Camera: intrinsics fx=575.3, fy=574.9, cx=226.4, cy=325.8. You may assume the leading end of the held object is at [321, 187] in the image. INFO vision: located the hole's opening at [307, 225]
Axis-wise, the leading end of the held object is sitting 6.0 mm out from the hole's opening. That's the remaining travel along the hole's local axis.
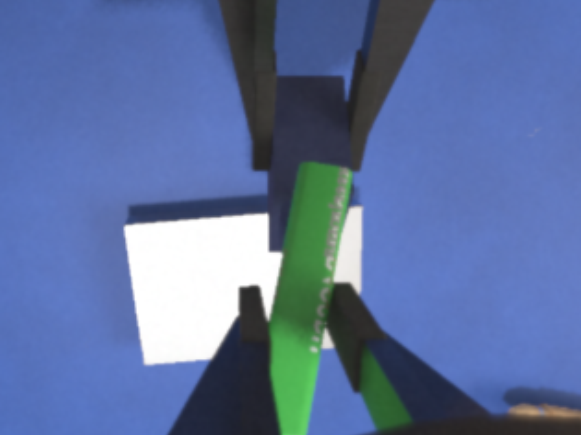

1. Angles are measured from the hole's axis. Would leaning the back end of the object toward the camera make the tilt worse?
No
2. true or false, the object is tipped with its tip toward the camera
true
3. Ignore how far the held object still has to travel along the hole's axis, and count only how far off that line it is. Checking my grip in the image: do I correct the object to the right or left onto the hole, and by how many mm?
Left, 4.3 mm
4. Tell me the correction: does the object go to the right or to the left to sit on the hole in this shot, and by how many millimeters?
To the left, 4.3 millimeters
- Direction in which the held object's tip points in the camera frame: [0.21, -0.95, 0.23]
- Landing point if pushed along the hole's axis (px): [320, 168]
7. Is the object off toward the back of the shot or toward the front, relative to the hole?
Toward the front
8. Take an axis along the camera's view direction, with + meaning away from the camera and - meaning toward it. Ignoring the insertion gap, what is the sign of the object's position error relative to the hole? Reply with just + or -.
-
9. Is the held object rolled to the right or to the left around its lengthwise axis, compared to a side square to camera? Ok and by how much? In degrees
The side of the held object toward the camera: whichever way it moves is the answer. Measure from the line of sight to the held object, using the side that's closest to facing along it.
Right, 2 degrees
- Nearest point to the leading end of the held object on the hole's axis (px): [308, 242]
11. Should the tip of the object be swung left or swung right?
It should be swung left.
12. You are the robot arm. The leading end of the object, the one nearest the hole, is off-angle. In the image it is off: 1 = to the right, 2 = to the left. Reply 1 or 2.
1
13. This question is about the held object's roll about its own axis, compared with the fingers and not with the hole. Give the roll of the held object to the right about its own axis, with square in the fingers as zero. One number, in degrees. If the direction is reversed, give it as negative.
-2
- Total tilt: 15 degrees
